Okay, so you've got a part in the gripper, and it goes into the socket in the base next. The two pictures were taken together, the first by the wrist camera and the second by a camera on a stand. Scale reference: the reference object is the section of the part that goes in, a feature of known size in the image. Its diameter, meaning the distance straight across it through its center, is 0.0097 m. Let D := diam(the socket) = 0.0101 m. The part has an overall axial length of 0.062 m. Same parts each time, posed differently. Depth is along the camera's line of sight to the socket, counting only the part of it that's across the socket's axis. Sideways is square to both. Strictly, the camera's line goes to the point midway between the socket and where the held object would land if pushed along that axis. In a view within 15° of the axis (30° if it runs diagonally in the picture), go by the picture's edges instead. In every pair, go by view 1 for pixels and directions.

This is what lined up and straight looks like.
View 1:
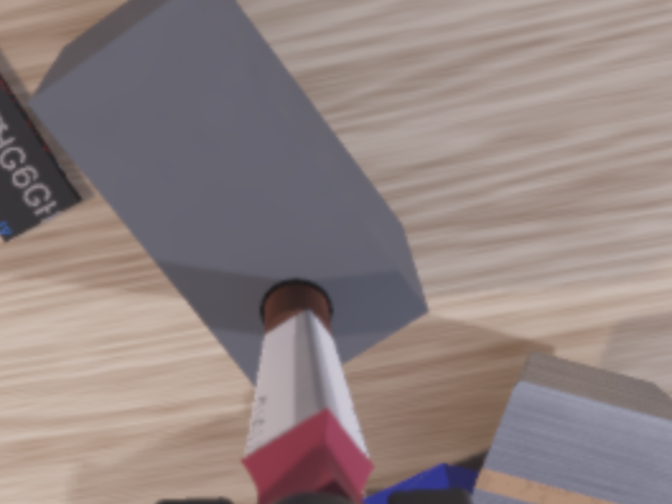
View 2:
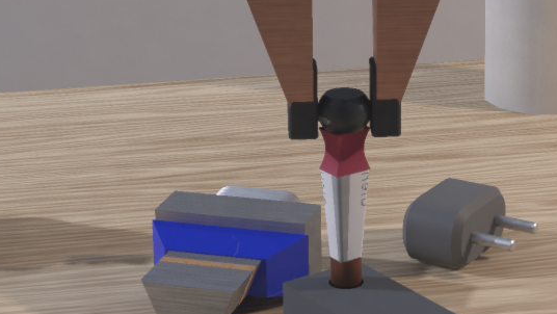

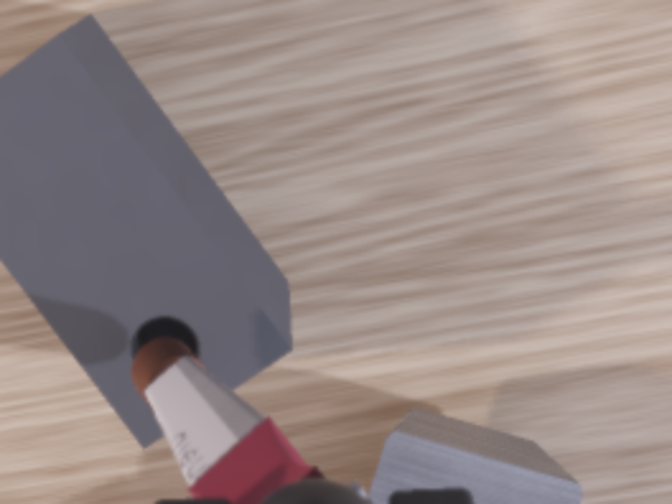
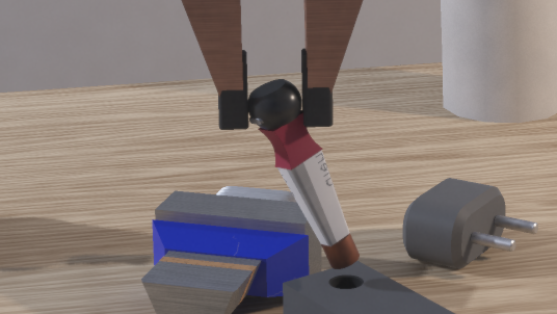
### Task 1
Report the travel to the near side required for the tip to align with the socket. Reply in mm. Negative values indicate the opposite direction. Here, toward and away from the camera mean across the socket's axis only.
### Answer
0.0

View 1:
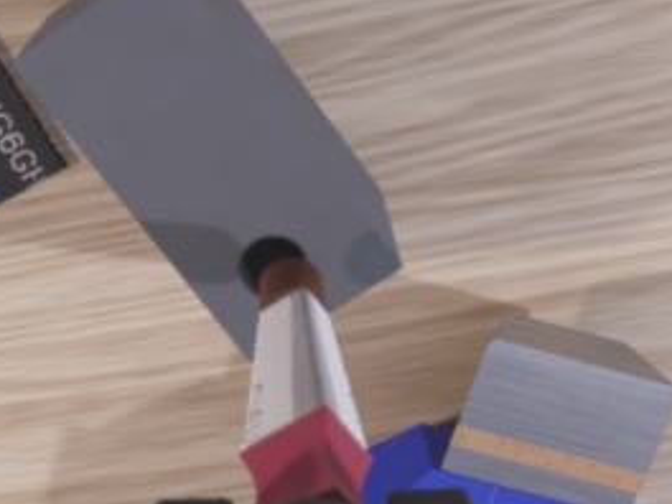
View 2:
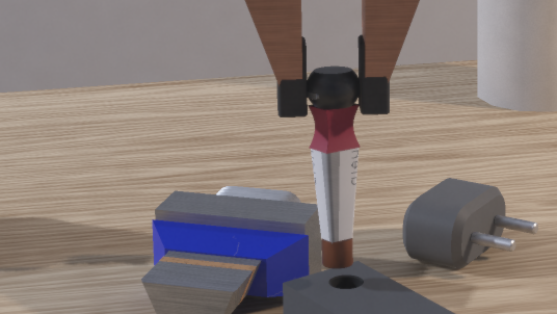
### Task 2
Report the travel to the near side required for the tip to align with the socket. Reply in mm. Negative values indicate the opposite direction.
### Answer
-0.1

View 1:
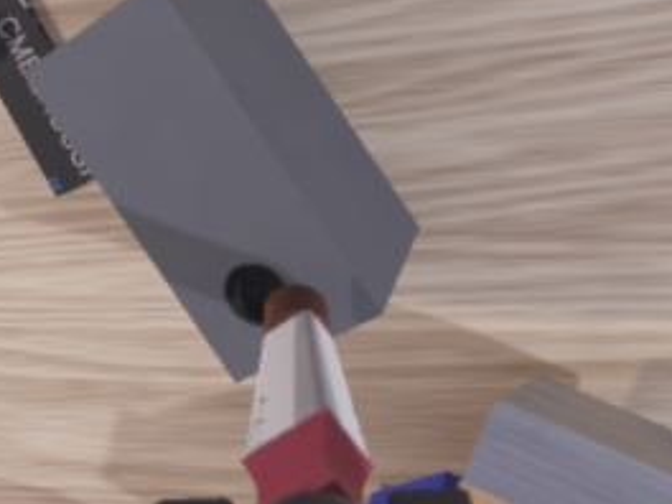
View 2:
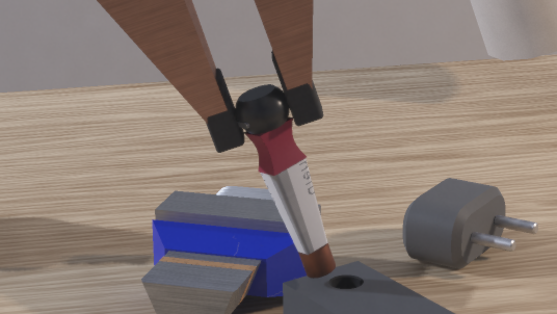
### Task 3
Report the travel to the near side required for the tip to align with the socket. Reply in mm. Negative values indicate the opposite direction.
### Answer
-4.2
